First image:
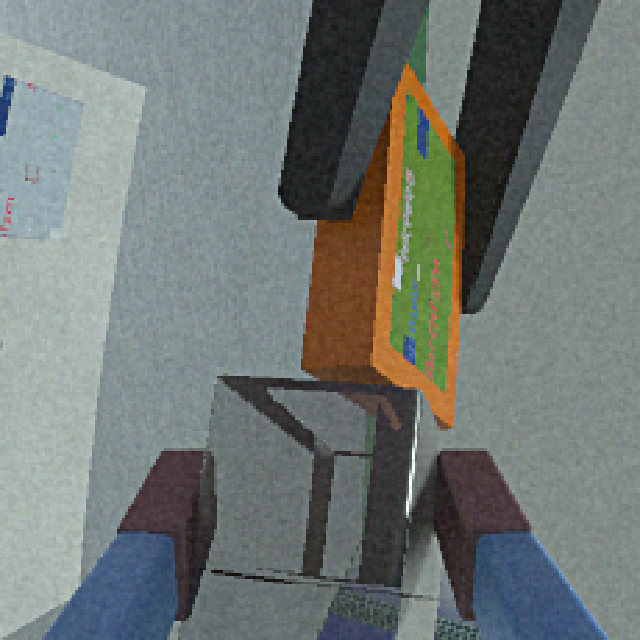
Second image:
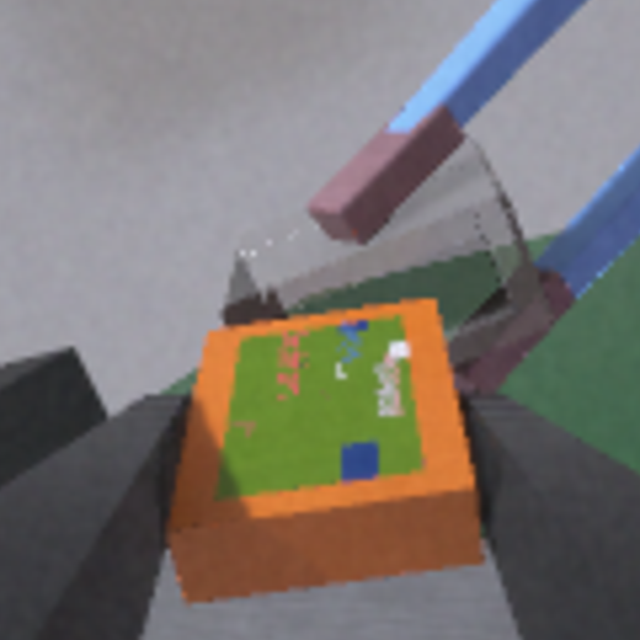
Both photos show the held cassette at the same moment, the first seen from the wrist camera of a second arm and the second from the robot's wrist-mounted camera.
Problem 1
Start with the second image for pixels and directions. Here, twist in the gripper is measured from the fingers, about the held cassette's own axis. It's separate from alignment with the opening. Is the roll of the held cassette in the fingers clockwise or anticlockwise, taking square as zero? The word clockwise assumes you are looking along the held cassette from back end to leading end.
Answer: anticlockwise

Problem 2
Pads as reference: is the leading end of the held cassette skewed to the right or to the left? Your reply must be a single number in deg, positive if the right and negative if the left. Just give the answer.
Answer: 1

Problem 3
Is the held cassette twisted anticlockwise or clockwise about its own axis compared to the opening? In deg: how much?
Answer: 14° clockwise

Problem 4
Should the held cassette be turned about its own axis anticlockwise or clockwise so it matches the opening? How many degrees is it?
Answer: 14° anticlockwise

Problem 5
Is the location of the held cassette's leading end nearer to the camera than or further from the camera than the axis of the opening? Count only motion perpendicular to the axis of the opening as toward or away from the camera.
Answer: further

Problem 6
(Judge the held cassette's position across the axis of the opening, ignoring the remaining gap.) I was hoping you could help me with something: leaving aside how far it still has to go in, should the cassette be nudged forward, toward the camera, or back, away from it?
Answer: forward

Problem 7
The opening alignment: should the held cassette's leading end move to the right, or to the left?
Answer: right

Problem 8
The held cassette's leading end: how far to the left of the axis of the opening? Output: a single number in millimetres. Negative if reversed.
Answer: 11

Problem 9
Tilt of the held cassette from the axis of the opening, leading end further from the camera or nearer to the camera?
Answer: nearer

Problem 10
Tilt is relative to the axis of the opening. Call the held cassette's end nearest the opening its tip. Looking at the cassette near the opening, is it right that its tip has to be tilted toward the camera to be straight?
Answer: No
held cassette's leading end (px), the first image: [385, 402]
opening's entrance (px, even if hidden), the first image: [354, 427]
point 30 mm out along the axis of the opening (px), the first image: [375, 242]
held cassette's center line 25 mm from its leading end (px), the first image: [396, 261]
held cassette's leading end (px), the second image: [326, 344]
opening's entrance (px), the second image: [388, 317]
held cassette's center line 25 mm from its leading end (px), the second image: [326, 419]
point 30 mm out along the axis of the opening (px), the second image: [401, 395]
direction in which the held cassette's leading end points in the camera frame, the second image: [-0.04, -0.46, 0.89]
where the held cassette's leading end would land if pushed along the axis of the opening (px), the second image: [326, 329]
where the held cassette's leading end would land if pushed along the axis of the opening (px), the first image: [380, 442]
